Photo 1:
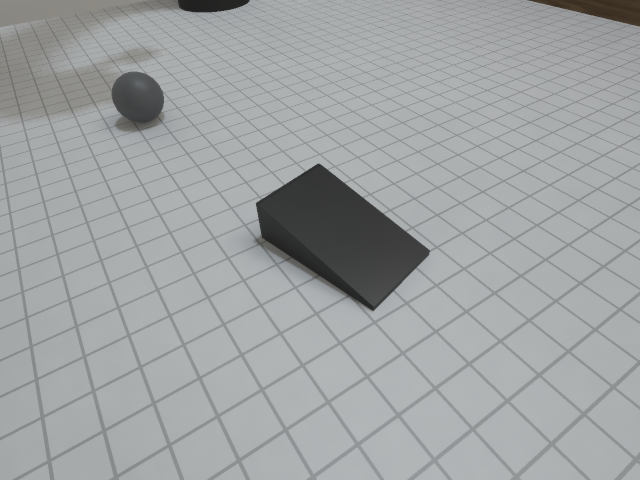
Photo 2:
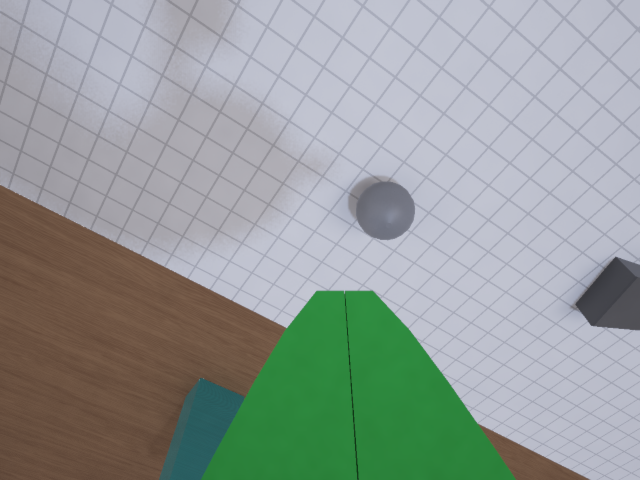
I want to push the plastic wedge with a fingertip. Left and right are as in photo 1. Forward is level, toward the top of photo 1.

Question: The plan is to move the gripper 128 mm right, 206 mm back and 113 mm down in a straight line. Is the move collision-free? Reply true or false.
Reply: true
